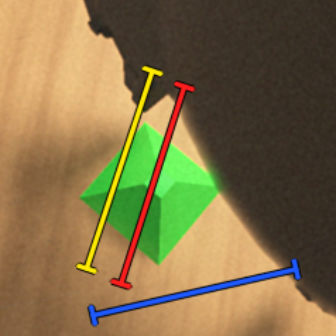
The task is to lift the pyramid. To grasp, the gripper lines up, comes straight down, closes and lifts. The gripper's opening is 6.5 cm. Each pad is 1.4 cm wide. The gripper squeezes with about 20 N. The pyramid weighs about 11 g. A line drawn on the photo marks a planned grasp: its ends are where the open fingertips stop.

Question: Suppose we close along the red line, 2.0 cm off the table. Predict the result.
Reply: It slips out of the fingers as they lift.
